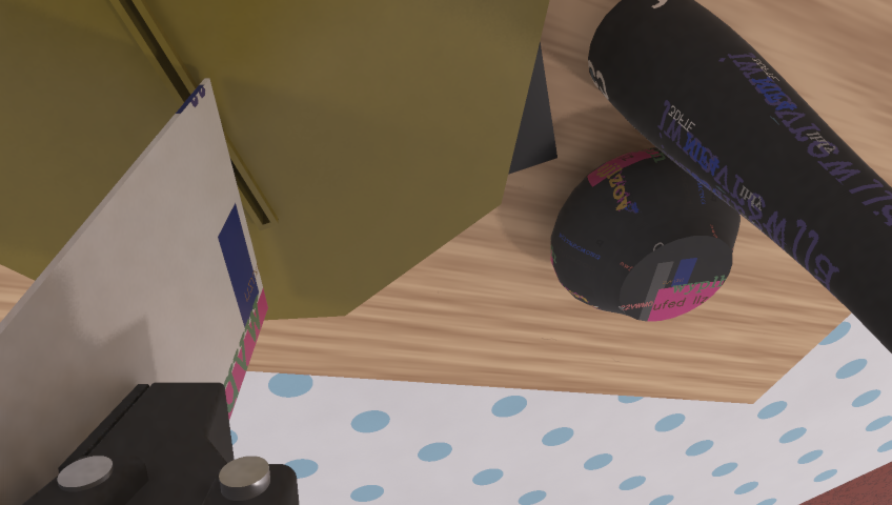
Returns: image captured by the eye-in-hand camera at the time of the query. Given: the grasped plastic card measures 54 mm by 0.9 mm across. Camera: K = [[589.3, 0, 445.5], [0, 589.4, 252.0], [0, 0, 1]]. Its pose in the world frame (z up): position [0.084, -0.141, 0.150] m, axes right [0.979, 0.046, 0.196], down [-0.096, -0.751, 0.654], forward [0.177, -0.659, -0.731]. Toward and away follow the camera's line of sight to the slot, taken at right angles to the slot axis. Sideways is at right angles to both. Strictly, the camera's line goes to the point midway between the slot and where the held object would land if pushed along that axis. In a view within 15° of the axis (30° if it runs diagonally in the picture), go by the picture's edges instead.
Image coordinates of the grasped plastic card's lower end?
(241, 208)
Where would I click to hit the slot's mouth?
(196, 112)
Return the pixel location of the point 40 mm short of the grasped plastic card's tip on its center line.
(166, 361)
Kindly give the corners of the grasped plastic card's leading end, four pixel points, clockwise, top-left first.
(206, 85), (212, 85), (267, 302), (263, 302)
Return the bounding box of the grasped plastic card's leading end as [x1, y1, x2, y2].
[206, 85, 267, 302]
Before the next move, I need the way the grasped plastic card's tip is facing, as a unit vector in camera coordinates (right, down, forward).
[0.00, -0.62, 0.79]
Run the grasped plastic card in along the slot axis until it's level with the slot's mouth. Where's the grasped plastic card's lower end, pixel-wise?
(241, 203)
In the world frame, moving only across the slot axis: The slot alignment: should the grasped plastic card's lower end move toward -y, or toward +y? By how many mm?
+y, 20.4 mm
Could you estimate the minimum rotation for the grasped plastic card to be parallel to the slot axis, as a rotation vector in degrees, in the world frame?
[3, 11, 0]
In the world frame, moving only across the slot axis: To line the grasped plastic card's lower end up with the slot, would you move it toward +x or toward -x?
-x
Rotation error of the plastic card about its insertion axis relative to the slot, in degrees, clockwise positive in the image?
+15
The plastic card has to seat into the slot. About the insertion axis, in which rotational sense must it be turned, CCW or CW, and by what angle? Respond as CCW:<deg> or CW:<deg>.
CCW:15
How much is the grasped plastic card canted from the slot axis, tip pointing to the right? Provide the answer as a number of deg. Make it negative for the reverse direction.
12
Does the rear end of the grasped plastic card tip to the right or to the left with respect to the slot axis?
Left
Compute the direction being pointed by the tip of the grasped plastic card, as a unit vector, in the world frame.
[0.20, -0.05, -0.98]
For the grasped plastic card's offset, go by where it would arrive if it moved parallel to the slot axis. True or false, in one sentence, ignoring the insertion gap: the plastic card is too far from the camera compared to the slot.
True, it is too far from the camera.
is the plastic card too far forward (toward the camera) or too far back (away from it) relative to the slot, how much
too far back, 18.1 mm
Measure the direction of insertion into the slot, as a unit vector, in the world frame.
[0.00, 0.00, -1.00]
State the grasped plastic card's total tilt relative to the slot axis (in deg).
12°
